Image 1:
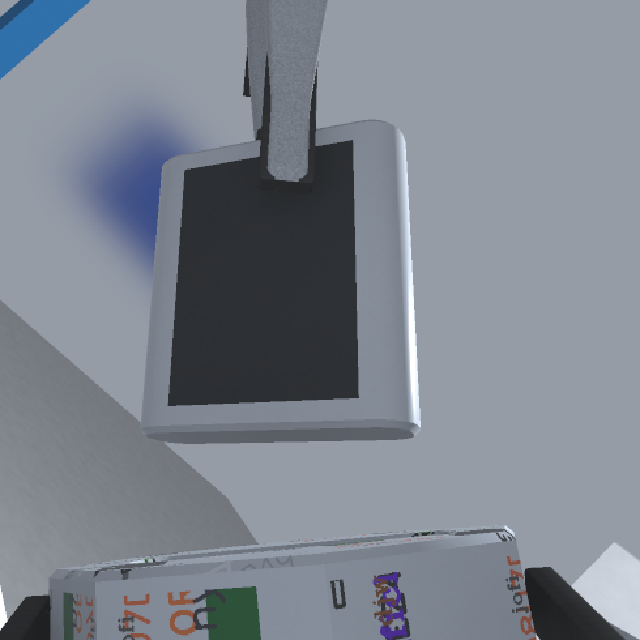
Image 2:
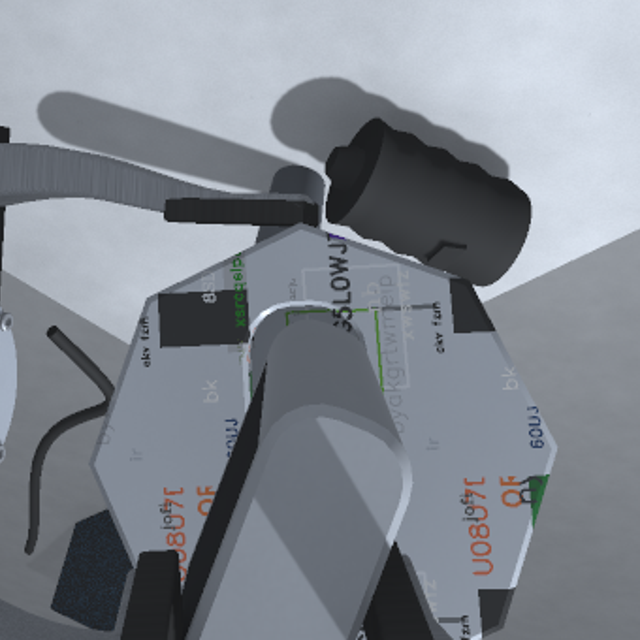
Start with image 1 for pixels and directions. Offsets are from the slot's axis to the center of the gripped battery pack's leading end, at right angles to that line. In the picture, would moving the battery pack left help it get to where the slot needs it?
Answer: No
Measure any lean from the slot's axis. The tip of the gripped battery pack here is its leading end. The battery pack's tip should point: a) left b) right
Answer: b
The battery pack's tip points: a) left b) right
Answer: a
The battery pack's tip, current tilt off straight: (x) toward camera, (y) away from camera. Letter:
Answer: x
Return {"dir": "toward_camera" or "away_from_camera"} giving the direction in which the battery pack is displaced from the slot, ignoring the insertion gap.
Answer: {"dir": "toward_camera"}
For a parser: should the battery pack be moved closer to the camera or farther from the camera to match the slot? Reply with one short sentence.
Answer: It should be moved farther from the camera.
